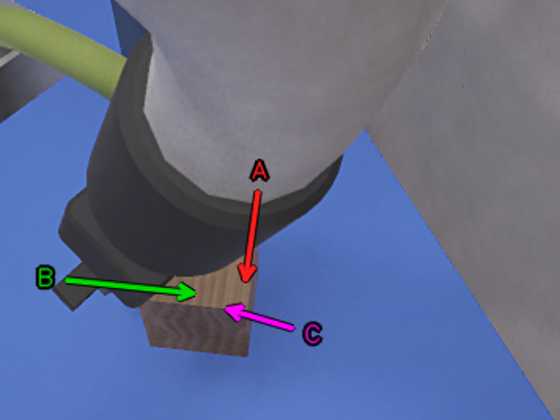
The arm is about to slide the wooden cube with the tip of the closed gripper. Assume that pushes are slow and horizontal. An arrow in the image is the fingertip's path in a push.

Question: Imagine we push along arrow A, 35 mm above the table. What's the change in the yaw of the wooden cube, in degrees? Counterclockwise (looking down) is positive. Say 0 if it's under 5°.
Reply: -39
